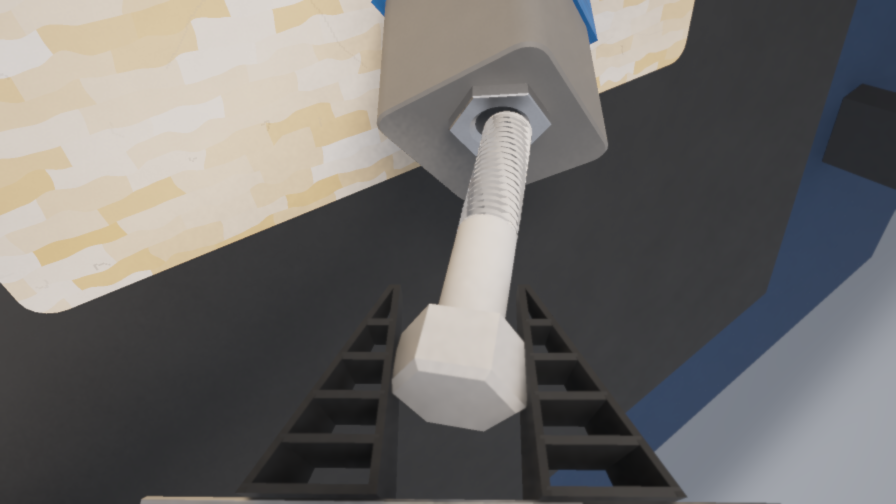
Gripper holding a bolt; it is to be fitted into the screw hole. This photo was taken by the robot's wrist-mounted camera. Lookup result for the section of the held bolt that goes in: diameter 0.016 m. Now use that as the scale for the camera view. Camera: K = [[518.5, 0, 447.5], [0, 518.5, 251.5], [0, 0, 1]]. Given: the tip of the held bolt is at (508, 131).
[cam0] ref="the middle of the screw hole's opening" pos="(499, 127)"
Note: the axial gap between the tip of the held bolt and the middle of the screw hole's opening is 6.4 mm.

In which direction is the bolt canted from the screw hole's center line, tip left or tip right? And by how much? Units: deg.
right, 9 degrees
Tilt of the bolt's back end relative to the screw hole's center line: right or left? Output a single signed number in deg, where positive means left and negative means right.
+9
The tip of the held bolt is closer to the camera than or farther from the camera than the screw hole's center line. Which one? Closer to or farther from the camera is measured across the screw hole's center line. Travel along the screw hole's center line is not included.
closer
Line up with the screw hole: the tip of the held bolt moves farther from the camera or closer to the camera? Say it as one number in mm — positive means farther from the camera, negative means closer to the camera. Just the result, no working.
+5
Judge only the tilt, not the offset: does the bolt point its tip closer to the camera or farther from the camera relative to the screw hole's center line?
farther
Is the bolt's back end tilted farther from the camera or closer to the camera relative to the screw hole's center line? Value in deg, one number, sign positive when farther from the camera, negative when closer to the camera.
-17
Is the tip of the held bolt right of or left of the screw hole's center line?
right
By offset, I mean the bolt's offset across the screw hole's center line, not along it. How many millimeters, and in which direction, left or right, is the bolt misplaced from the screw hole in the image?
3 mm, right
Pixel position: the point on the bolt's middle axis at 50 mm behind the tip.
(485, 242)
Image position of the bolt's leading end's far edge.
(508, 150)
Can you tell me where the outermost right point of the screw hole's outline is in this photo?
(524, 125)
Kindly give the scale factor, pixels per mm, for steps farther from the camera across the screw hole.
2.0
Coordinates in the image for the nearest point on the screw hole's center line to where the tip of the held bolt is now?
(500, 143)
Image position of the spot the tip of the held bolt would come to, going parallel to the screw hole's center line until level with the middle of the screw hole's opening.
(506, 116)
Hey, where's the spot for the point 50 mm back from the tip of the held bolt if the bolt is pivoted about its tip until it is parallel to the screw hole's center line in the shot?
(518, 272)
